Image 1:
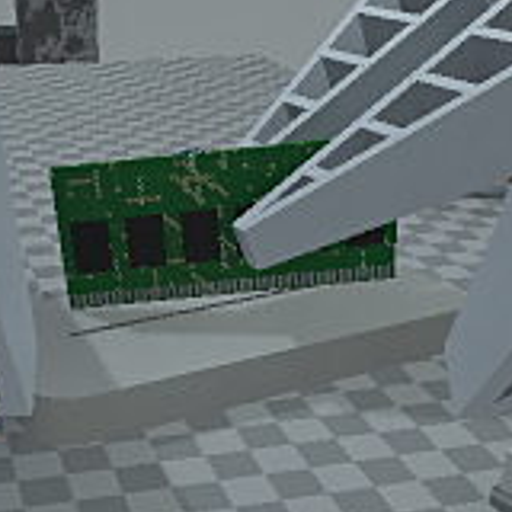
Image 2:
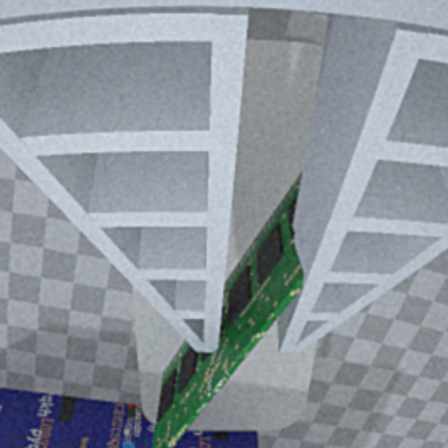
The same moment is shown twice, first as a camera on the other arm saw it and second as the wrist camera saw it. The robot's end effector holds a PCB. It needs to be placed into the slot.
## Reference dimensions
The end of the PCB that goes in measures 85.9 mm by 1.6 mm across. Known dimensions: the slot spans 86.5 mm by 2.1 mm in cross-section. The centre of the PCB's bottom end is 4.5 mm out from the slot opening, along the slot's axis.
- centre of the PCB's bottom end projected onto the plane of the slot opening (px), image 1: [230, 308]
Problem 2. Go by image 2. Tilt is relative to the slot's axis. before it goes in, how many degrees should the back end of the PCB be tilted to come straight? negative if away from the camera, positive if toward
+4°
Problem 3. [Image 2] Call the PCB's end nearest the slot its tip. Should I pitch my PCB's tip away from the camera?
Yes.
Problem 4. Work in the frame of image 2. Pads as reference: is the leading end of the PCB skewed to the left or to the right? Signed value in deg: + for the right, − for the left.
3
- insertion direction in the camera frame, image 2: [-0.01, -0.65, 0.76]
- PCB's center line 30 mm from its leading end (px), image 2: [228, 352]
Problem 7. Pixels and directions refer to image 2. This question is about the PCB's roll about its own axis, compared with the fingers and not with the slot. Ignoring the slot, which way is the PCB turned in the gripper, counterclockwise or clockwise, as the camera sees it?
It's turned clockwise in the gripper.
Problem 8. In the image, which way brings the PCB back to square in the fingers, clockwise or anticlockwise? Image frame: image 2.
anticlockwise
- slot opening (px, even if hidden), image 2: [216, 273]
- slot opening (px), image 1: [218, 304]
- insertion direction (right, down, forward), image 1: [0.00, 0.86, 0.52]
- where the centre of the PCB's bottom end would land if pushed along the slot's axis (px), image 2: [230, 269]
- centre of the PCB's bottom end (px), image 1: [231, 293]
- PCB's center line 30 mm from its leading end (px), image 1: [223, 180]
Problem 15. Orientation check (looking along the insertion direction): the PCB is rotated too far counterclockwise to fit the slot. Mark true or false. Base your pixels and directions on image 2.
False
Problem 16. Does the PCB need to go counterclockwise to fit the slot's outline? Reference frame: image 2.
Yes
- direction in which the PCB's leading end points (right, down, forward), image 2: [0.06, -0.71, 0.71]
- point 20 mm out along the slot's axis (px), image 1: [221, 232]
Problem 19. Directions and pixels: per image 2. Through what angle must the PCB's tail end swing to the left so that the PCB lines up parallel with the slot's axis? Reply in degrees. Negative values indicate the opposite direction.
-4
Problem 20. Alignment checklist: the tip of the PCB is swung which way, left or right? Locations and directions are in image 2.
right
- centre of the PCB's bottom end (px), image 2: [231, 277]
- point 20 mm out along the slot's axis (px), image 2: [218, 314]
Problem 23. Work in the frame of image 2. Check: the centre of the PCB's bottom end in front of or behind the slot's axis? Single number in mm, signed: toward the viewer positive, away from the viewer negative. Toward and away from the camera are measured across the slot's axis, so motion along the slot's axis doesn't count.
1.2
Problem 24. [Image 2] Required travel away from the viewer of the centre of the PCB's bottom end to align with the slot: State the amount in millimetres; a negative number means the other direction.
1.2
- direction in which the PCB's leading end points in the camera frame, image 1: [0.10, 0.86, 0.50]
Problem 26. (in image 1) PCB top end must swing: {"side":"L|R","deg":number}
{"side":"R","deg":6}
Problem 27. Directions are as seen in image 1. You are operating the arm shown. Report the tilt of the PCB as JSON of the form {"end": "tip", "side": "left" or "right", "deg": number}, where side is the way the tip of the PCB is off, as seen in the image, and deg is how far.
{"end": "tip", "side": "right", "deg": 6}
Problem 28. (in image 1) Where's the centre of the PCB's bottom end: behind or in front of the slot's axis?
in front
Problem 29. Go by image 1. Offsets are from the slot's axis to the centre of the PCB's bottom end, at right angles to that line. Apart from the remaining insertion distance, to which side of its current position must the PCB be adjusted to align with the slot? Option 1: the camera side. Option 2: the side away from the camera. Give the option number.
2
